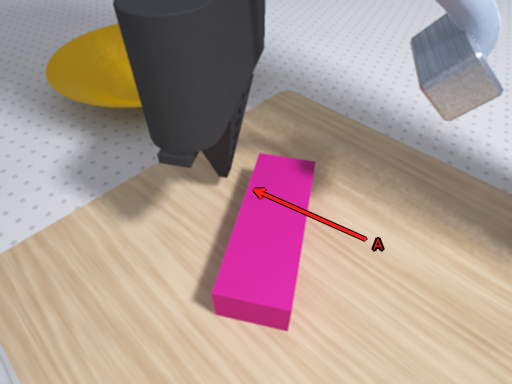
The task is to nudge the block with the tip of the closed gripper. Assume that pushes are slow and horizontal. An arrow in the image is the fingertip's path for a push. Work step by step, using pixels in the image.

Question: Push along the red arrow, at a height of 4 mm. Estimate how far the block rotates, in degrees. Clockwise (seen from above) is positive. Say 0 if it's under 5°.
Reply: Center of mass: (271, 229)
Path: (365, 239) to (255, 190)
Looking along the push, its line passes 29 mm right of the center of mass.
Pushing on the right turns it counterclockwise.
Answer: -40
